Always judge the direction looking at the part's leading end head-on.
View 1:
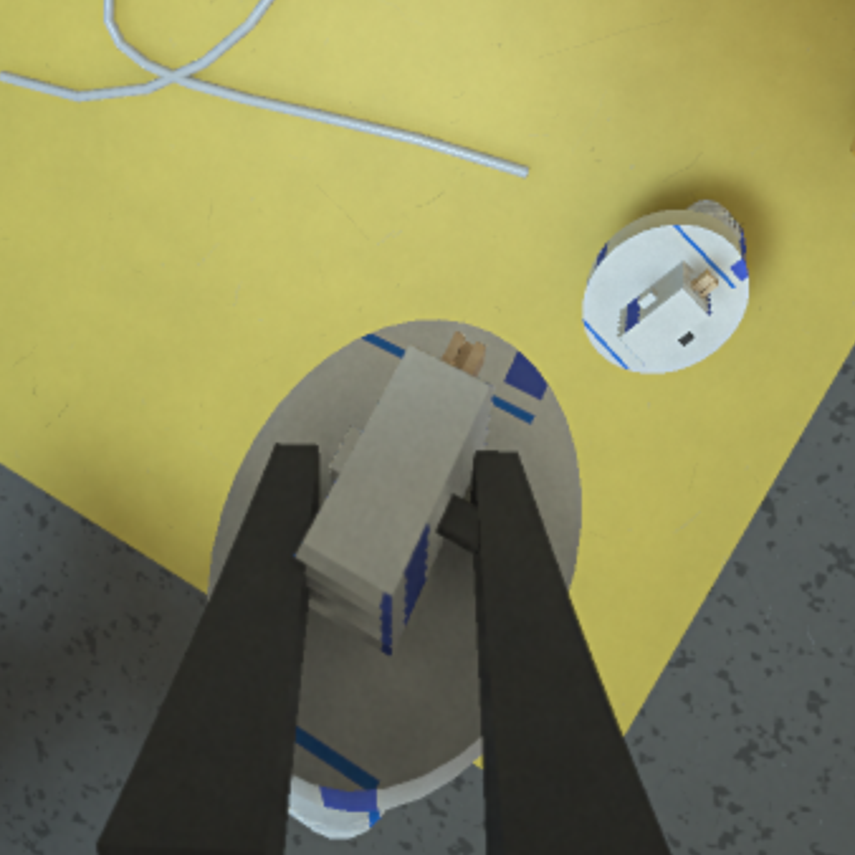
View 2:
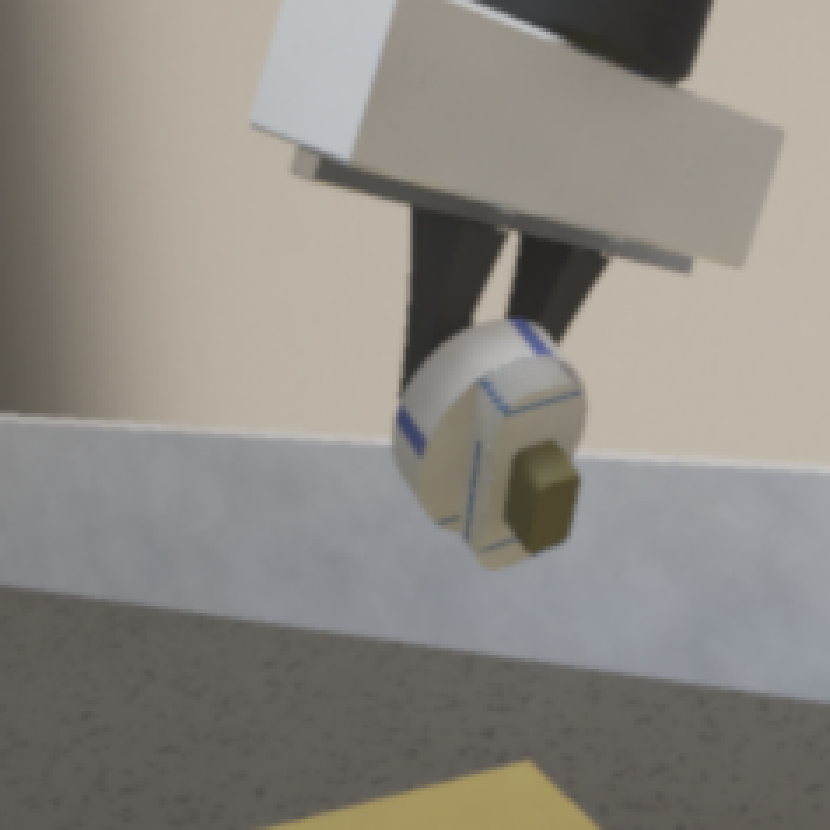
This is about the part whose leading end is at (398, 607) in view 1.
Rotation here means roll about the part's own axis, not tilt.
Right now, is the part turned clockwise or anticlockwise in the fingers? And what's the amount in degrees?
anticlockwise, 26°
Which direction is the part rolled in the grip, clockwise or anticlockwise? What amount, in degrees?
anticlockwise, 26°
